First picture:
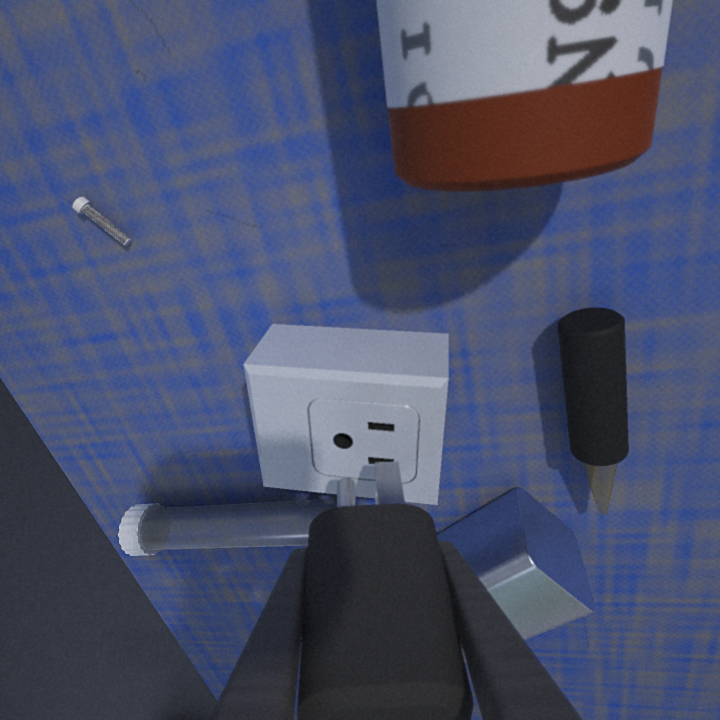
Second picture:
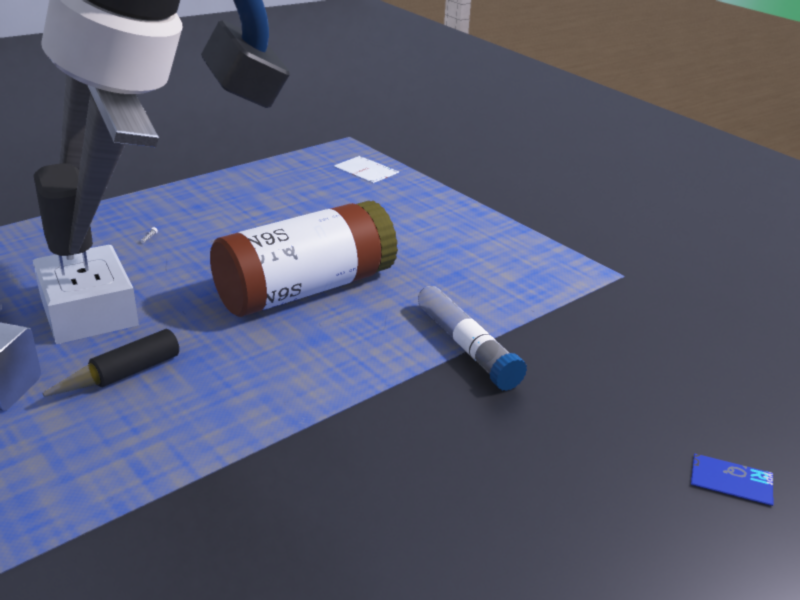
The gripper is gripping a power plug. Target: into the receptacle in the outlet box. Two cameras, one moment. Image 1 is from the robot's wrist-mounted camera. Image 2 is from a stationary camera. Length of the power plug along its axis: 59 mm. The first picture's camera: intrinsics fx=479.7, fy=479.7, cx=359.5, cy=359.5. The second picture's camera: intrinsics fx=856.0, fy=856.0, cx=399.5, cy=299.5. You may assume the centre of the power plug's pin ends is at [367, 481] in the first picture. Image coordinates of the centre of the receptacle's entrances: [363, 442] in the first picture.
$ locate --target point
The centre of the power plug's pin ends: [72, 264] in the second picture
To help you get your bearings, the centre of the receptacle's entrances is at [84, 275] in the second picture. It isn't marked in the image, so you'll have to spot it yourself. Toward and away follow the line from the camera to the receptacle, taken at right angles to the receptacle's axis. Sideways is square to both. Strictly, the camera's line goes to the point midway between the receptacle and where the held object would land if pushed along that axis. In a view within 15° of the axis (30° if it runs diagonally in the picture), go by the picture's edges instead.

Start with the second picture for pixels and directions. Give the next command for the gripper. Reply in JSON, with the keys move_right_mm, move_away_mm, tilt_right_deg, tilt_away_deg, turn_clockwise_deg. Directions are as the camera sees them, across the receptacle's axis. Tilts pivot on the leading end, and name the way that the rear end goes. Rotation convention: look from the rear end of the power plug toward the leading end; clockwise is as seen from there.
{"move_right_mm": 5.0, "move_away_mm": 3.1, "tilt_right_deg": -1, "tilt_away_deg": 11, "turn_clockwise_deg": 0}
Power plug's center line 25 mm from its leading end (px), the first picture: [373, 560]
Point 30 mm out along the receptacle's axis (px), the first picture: [343, 526]
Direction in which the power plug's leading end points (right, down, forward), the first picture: [-0.04, -0.50, 0.87]
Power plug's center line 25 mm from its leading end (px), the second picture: [67, 229]
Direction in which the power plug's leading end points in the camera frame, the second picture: [-0.13, 0.74, 0.66]
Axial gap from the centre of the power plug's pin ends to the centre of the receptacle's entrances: 0.0097 m
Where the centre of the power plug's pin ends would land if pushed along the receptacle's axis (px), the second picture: [75, 279]
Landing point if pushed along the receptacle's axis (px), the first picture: [372, 457]
